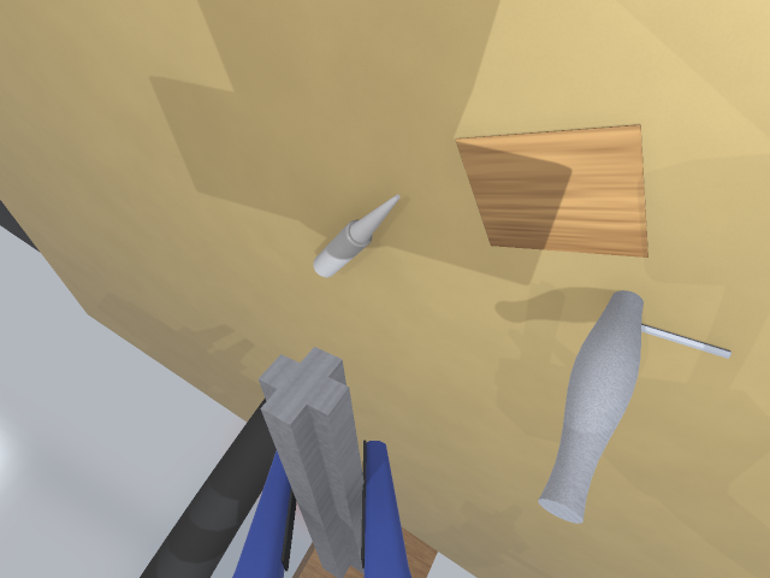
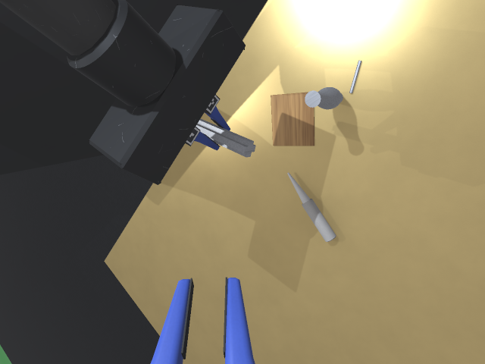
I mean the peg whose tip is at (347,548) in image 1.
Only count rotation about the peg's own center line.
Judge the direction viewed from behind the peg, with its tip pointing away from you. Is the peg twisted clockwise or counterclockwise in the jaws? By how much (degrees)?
clockwise, 31°
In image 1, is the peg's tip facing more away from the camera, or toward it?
away
